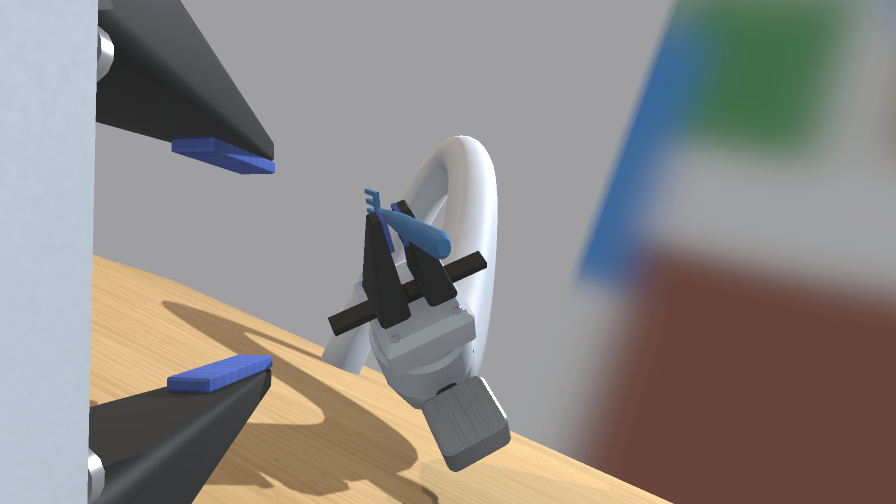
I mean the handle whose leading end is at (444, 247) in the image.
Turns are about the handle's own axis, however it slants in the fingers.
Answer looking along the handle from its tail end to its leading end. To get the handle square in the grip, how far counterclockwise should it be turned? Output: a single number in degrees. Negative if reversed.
-15
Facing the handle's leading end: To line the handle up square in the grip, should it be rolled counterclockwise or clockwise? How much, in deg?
counterclockwise, 15°
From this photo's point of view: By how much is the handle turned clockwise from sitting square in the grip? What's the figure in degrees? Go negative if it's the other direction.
15
